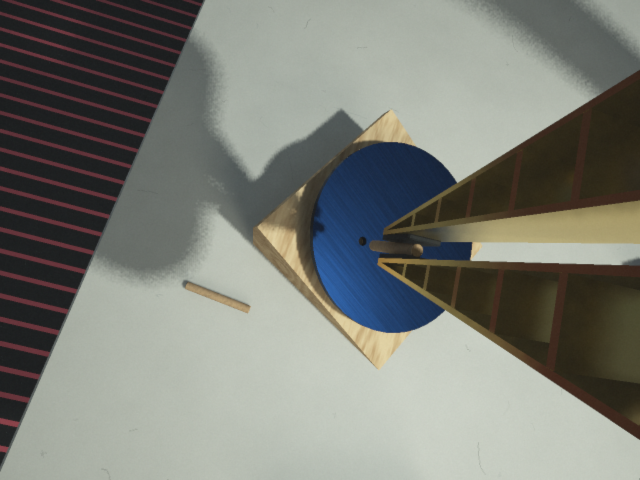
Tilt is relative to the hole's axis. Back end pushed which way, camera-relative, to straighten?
Away from the camera.
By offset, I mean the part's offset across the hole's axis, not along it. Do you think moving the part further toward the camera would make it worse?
Yes
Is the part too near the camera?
Yes
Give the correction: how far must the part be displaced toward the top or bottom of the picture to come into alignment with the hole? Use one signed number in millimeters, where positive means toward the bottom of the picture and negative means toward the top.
-2.3 mm
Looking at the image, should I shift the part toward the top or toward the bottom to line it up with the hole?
Shift it toward the top of the image.
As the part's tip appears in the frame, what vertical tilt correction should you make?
Tip tilted down
